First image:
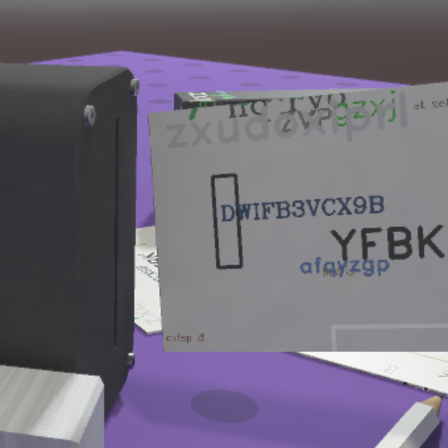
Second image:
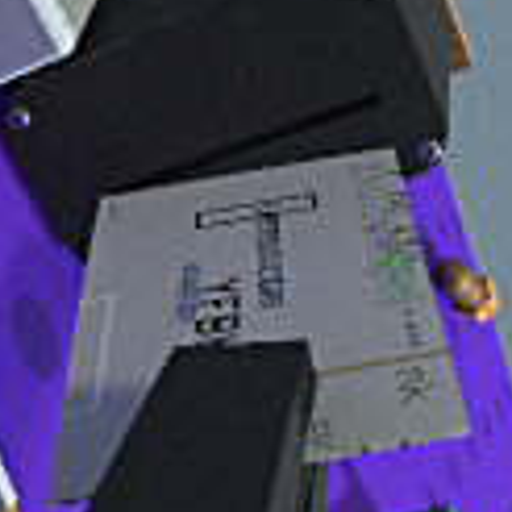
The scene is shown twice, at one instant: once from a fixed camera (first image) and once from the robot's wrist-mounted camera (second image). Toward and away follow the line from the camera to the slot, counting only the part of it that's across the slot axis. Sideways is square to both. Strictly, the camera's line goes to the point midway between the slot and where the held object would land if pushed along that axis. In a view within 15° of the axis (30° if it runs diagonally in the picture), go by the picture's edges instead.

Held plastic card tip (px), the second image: (246, 174)
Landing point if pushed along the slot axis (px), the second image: (252, 151)
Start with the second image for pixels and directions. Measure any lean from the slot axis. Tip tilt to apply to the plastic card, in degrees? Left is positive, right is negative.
-7°
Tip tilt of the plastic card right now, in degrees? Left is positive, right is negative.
+7°
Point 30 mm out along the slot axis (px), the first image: (249, 251)
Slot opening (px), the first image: (116, 238)
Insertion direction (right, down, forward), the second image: [-0.09, -0.59, 0.80]
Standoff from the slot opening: 8.8 mm
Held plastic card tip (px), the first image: (155, 232)
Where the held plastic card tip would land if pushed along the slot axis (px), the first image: (118, 228)
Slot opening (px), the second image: (240, 147)
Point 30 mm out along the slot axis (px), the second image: (216, 229)
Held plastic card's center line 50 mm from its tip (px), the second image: (249, 318)
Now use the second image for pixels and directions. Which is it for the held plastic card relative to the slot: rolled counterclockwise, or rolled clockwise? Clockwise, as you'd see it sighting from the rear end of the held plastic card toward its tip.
Clockwise
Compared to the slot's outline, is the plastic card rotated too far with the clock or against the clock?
with
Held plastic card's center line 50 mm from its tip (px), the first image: (392, 220)
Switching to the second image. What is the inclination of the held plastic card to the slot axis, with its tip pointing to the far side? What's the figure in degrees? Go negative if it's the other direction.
6
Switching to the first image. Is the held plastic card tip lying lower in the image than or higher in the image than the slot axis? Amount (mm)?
Higher, 2.1 mm
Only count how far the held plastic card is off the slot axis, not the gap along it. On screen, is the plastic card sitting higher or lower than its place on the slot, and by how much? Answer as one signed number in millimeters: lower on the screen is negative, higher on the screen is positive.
+2.1 mm
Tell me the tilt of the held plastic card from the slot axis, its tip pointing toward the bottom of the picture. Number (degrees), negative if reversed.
8
